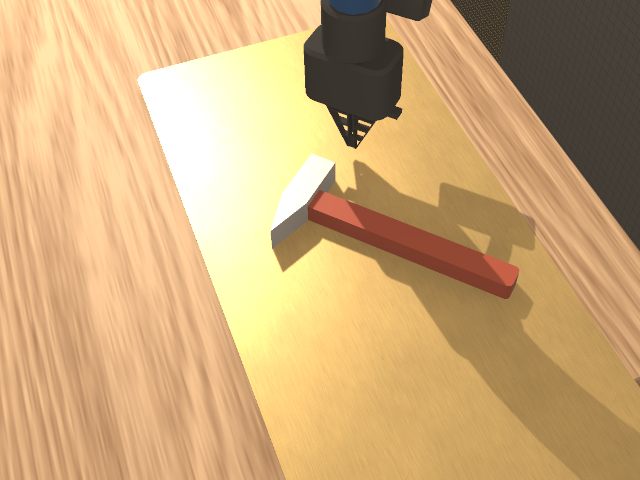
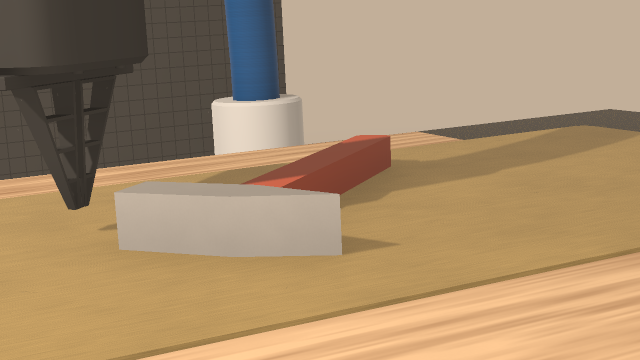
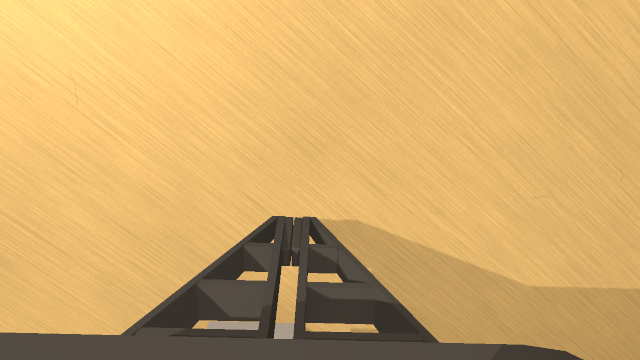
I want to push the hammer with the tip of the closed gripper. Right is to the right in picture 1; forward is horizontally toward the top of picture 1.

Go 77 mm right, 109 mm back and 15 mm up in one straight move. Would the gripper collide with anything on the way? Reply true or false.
false
